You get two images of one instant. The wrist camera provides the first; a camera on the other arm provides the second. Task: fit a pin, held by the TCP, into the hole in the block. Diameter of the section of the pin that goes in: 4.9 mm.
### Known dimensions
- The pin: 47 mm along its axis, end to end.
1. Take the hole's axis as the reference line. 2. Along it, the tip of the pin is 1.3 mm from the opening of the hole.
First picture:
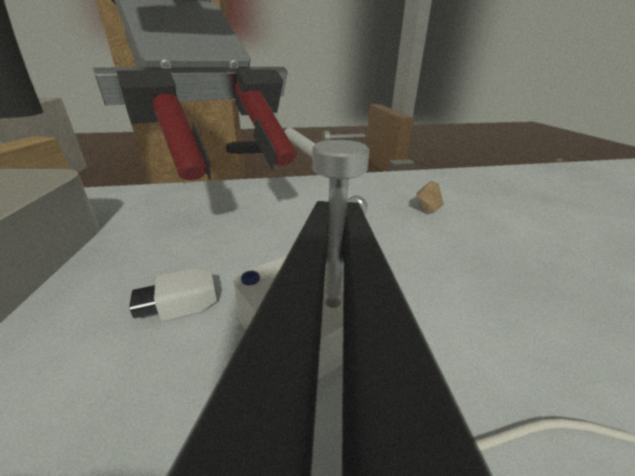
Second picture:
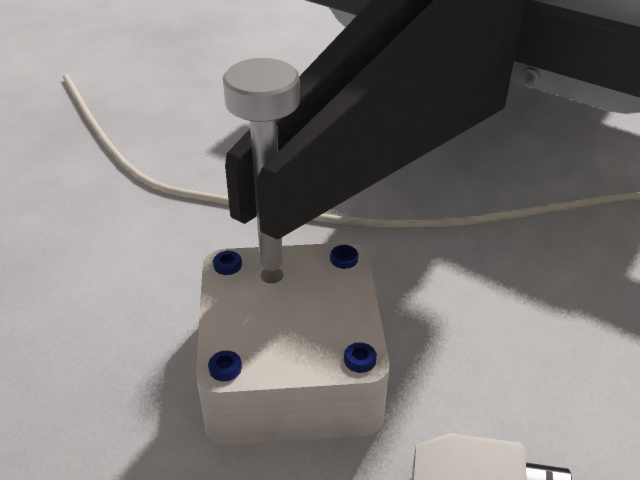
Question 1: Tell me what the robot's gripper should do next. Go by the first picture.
It's lined up and straight, so push it straight in.
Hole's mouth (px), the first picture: [332, 302]
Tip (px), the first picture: [332, 298]
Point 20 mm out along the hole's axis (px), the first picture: [335, 247]
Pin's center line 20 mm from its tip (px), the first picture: [335, 243]
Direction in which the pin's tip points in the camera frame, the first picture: [-0.01, 0.86, 0.52]
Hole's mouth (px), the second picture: [271, 275]
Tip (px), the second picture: [271, 271]
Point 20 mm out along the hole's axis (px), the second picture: [267, 202]
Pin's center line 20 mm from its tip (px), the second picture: [267, 197]
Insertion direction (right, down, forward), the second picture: [0.00, 0.75, 0.66]
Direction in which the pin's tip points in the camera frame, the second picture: [0.00, 0.75, 0.66]
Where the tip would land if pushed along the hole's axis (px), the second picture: [272, 275]
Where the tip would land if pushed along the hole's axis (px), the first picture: [332, 302]
